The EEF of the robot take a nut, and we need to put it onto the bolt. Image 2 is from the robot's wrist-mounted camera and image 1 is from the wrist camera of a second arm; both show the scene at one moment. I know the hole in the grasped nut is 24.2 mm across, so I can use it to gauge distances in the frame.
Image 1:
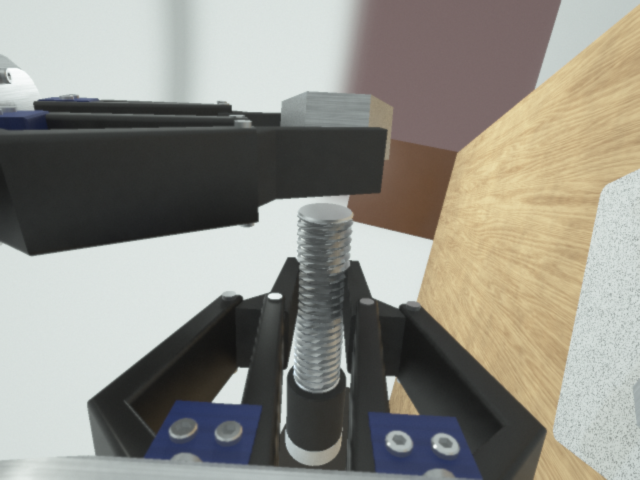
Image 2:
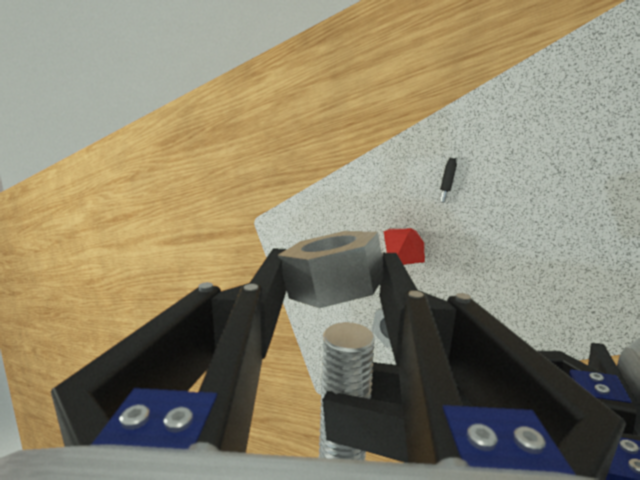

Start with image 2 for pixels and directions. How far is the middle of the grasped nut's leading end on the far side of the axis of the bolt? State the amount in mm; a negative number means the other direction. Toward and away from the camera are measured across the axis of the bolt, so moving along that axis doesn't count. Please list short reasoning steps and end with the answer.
Image 2: leading end at (337, 287), bolt at (348, 334)
Image 1: leading end at (334, 157), bolt at (325, 210)
Let g be the gap along the axis, d the offset away from image 2's camera, and s the offset to the right in image 2
s ≈ -5.9 mm
In image 2 it looks 19.9 mm out along the axis: 0.85 g + 0.53 d + 0.01 s = 19.9
In image 1 it looks 2.3 mm across the axis (right is positive): 0.96 d + 0.29 s = 2.3
Solving: g = 20.9 mm, d = 4.2 mm
So: 4.2
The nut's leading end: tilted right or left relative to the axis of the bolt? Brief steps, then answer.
Leading end at (337, 287)
20 mm back along its center line: (328, 244)
If it were straight, that would be at (339, 244)
The difference has a component of 10.9 px left
At about 2.34 px/mm, that's 10.9 / 2.34 = 4.7 mm
Its back end leans asin(4.7 / 20) = 14° that way, so its leading end points right
So: Right
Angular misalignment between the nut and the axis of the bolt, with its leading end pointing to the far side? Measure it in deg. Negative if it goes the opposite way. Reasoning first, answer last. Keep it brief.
Leading end at (337, 287)
20 mm back along its center line: (328, 244)
If it were straight, that would be at (339, 244)
The difference has a component of 1.2 px to the far side
At about 0.74 px/mm, that's 1.2 / 0.74 = 1.6 mm
Its back end leans asin(1.6 / 20) = 5° that way, so its leading end points to the near side
So: -5
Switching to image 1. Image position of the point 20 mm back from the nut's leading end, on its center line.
(337, 105)
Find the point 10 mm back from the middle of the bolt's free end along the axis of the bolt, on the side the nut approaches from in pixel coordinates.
(326, 187)
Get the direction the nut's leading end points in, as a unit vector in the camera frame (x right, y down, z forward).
[-0.06, 0.98, 0.17]
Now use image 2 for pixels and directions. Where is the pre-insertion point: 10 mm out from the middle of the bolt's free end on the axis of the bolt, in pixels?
(349, 314)
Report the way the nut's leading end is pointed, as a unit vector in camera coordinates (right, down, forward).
[0.21, 0.95, 0.22]
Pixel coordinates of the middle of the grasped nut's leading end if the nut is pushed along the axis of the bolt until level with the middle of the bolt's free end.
(336, 328)
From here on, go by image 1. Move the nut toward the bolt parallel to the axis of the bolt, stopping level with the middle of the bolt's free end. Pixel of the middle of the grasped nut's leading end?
(331, 206)
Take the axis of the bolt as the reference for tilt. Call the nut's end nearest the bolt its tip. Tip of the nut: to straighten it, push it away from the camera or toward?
Away
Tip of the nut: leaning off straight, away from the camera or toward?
Toward
